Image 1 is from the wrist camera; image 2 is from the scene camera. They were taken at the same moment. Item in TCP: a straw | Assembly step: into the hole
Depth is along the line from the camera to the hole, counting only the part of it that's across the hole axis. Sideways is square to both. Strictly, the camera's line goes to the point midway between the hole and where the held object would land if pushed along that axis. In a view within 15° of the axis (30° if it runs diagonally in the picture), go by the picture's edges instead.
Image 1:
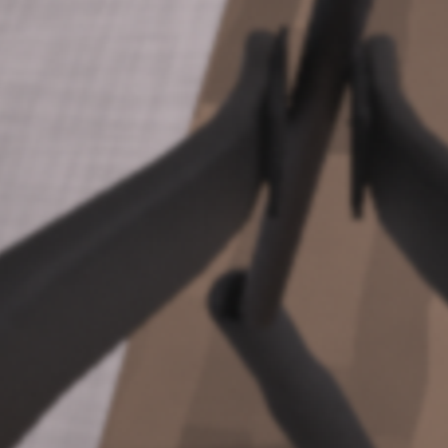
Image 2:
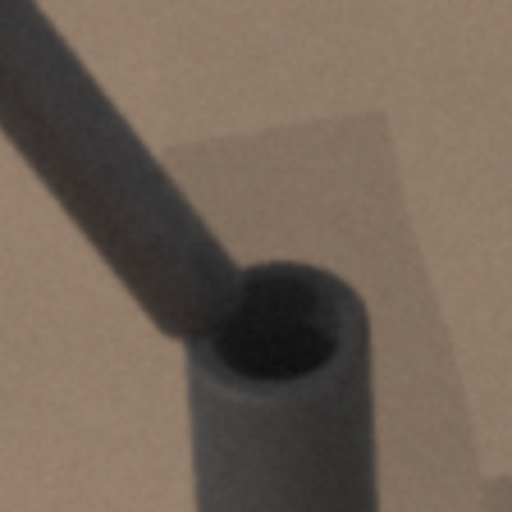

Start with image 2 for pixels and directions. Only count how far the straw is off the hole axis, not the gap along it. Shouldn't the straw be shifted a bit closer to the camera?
Yes
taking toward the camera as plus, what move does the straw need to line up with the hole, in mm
+2.2 mm
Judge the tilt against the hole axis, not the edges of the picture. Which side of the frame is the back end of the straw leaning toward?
Left
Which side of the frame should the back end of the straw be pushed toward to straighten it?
Right
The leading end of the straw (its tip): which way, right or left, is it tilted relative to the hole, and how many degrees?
Right, 20.5°
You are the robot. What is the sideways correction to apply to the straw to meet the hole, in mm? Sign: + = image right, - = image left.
+5.0 mm
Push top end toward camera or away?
away
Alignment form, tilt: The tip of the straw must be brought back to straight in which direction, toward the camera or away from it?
The tip must be brought back 4.9° toward the camera.
